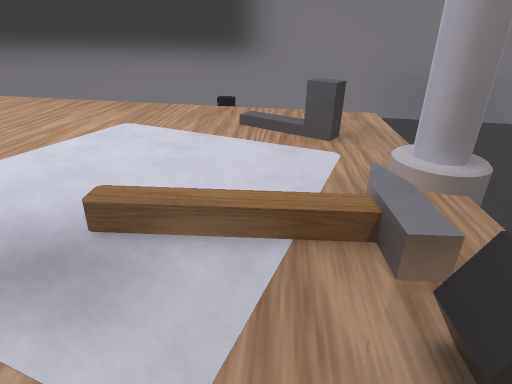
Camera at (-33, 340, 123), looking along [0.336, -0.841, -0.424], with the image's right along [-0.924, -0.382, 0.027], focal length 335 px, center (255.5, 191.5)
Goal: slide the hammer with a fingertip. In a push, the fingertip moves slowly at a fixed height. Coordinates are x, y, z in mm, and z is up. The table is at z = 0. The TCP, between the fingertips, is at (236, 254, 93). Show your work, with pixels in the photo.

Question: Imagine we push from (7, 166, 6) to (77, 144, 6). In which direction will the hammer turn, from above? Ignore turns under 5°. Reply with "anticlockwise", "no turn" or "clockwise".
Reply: Center of mass: (381, 216)
Path: (298, 244) to (216, 207)
Looking along the push, its line passes 55 mm left of the center of mass.
Pushing on the left turns it clockwise.
Answer: clockwise
